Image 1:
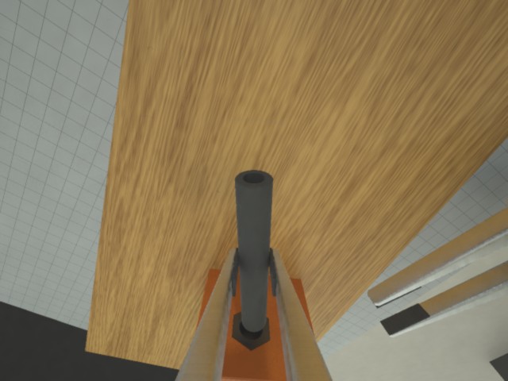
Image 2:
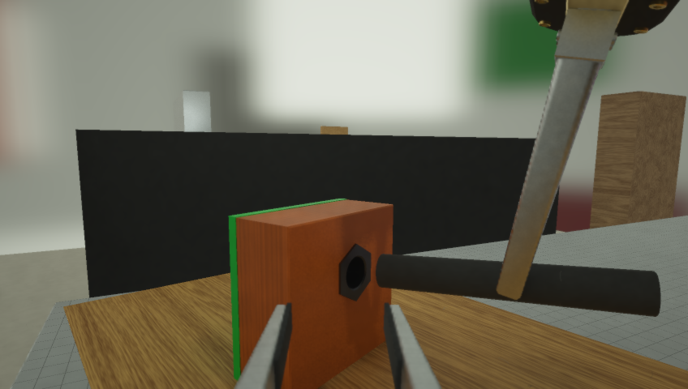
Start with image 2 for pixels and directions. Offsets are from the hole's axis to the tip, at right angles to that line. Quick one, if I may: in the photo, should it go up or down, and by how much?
Down, 4.5 mm
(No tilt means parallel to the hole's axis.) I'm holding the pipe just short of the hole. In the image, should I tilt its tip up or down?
Up
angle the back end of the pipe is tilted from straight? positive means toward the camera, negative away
-7.6°
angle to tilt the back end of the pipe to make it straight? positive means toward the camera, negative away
+7.6°
